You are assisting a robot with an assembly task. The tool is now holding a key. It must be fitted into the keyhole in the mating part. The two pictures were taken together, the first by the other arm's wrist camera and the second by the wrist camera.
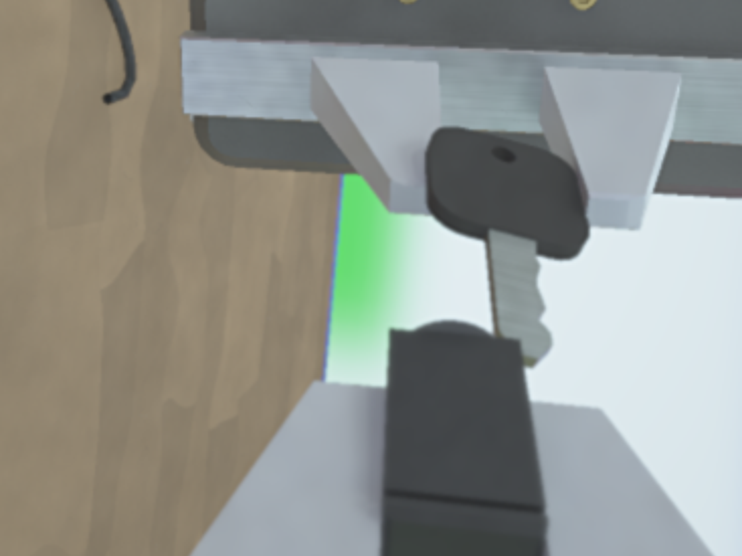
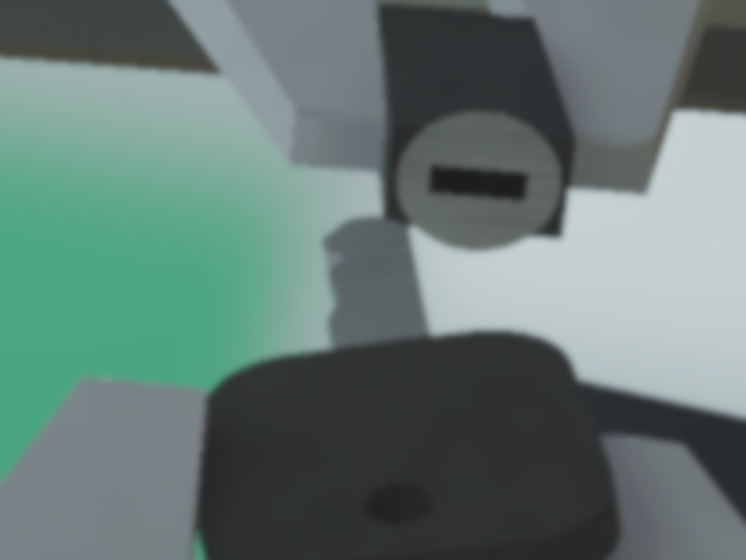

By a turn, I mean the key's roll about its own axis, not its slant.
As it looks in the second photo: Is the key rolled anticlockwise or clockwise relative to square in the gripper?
anticlockwise
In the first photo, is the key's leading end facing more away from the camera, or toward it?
toward
